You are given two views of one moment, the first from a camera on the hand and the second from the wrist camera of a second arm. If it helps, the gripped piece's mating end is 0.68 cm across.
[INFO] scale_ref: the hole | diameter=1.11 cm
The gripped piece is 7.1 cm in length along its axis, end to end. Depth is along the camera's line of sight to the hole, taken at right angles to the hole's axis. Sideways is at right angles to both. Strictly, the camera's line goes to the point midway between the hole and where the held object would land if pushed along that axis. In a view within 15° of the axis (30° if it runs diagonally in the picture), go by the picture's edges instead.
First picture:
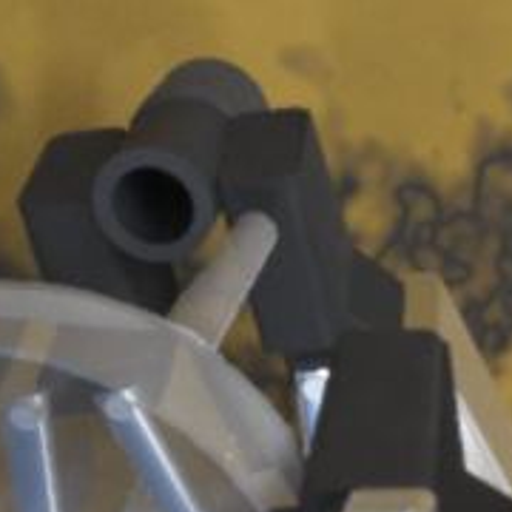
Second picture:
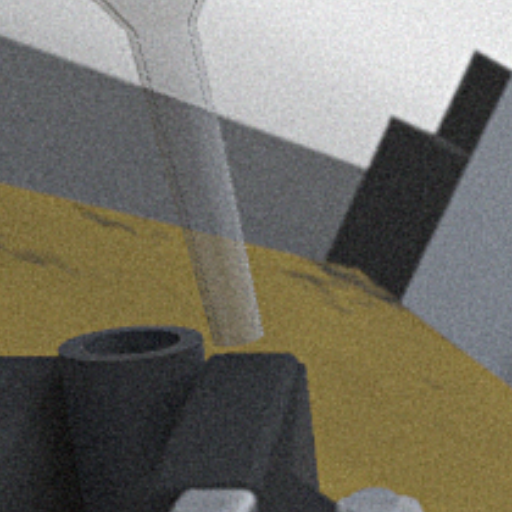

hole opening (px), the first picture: (153,206)
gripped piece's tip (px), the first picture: (256,230)
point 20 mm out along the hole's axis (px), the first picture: (114,264)
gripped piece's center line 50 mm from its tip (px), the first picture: (122,441)
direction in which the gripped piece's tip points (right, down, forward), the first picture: [0.12, -0.58, 0.81]
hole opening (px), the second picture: (131,342)
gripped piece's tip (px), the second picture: (238,338)
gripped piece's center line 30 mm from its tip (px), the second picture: (167,51)
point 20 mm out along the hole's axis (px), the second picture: (106,163)
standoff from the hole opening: 0.0014 m
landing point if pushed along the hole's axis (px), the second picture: (239,350)
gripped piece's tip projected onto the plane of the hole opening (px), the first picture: (258,227)

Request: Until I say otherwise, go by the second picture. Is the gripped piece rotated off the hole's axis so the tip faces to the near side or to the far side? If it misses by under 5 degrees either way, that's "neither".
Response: neither

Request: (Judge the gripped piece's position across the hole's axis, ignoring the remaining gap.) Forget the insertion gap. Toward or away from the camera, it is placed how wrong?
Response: Too much toward the camera

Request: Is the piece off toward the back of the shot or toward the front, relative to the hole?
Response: Toward the front

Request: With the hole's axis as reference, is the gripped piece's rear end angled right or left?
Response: left

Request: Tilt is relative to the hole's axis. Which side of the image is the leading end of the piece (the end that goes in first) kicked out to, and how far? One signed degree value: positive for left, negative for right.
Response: -8°

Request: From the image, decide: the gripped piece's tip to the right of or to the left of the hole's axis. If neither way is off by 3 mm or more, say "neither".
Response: right

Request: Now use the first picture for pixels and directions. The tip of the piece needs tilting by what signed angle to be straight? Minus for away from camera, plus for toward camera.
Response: -7°

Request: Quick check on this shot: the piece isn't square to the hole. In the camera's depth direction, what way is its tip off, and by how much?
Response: Toward the camera, 7°
